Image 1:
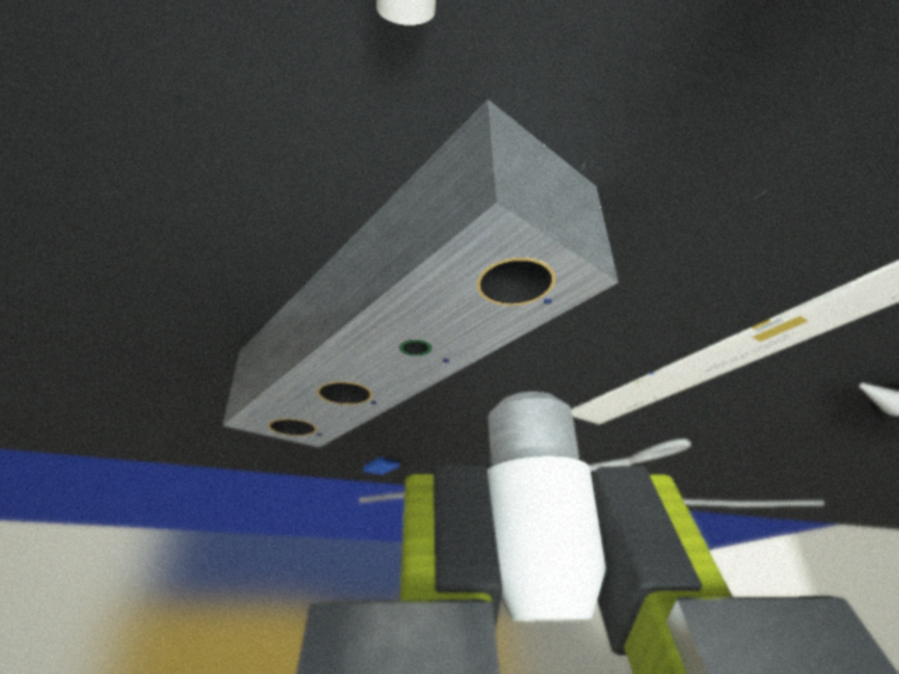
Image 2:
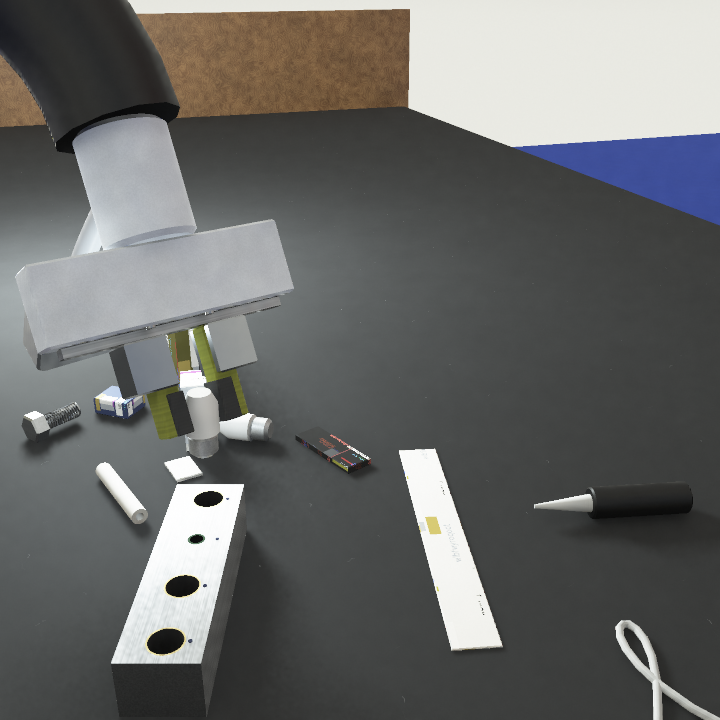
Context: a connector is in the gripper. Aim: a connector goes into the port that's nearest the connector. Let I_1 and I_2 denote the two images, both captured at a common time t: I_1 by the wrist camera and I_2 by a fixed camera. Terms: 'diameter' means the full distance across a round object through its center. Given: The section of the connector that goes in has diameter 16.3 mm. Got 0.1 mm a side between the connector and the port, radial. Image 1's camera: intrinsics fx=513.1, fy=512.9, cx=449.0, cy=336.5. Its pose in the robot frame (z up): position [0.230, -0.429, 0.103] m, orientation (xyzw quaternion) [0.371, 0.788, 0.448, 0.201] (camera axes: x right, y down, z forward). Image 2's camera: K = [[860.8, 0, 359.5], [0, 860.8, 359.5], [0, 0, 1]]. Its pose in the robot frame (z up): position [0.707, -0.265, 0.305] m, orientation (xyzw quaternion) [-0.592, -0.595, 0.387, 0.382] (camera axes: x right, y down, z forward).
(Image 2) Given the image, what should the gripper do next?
It's lined up and straight, so guide it straight in.
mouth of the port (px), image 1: [515, 283]
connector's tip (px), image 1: [528, 404]
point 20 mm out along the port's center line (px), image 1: [523, 359]
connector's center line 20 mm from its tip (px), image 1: [539, 507]
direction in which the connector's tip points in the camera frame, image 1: [-0.02, -0.86, 0.52]
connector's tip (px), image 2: [204, 453]
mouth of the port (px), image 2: [208, 498]
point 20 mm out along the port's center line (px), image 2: [205, 468]
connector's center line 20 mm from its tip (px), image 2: [201, 421]
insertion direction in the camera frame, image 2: [0.01, 0.91, 0.41]
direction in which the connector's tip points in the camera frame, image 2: [0.00, 0.91, 0.41]
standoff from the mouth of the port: 30 mm
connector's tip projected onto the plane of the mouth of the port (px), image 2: [208, 498]
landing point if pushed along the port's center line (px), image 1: [515, 282]
